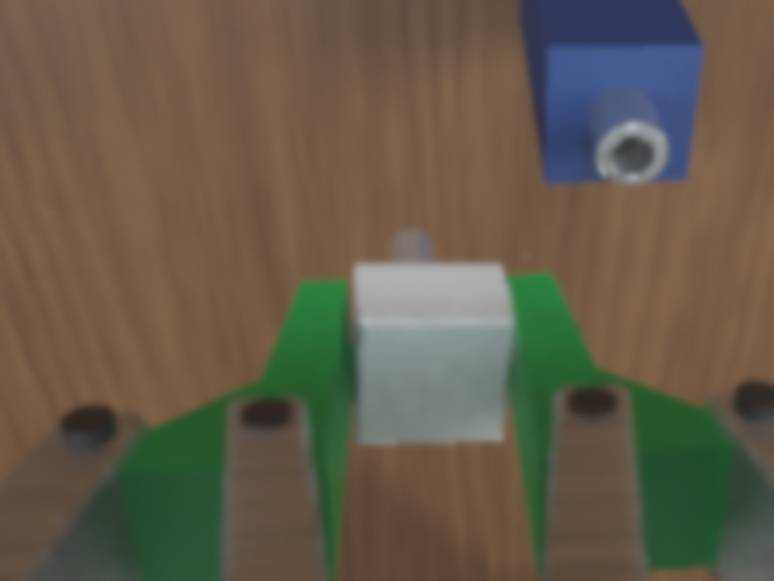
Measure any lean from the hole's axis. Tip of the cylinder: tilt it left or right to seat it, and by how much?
Right by 7°

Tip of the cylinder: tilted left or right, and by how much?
Left by 7°

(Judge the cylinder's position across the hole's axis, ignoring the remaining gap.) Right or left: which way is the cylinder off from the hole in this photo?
It's off to the left.

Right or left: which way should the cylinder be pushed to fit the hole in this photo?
It should be pushed to the right.

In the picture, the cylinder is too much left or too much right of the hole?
Too much left

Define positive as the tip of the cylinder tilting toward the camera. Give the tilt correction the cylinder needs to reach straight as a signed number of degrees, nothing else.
4

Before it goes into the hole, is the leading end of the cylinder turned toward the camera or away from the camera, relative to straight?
away

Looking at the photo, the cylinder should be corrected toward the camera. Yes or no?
Yes

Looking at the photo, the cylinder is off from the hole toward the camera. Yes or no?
No

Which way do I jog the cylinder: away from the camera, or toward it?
toward
